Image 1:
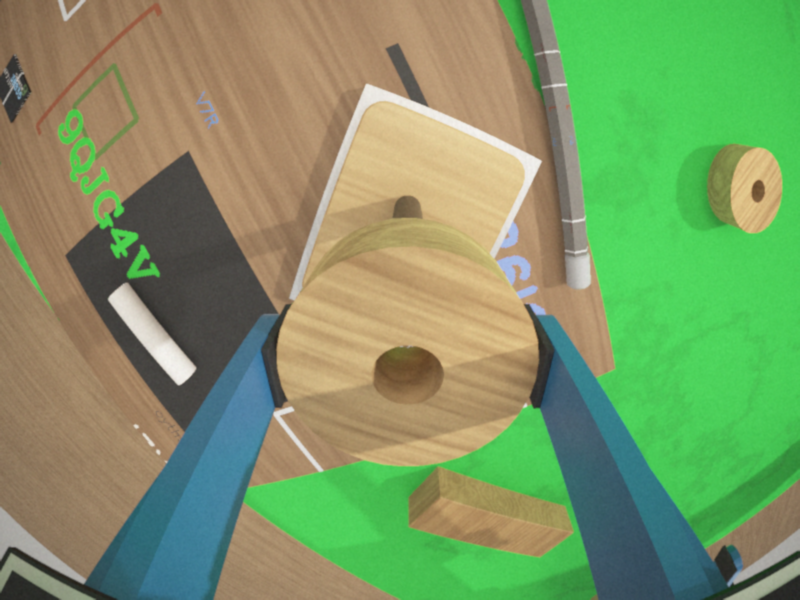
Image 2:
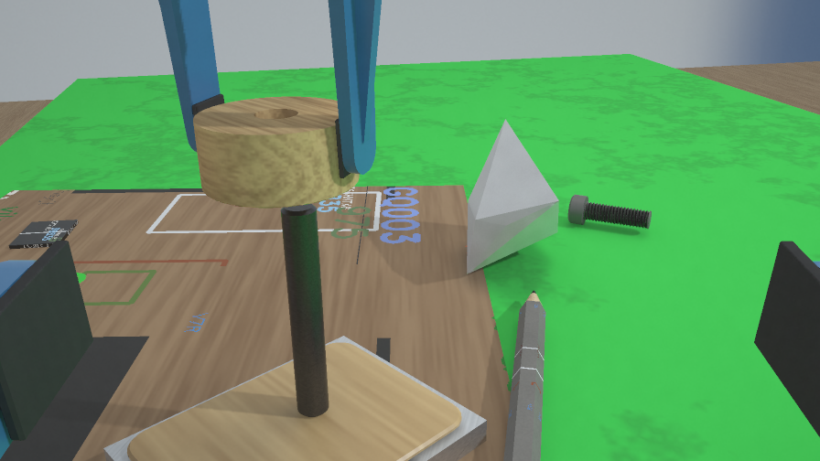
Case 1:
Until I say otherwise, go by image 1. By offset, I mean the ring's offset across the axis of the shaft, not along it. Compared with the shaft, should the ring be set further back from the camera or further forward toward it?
Further forward

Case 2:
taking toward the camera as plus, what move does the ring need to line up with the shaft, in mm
+7 mm

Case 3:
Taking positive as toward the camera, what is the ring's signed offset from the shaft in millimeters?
-7 mm
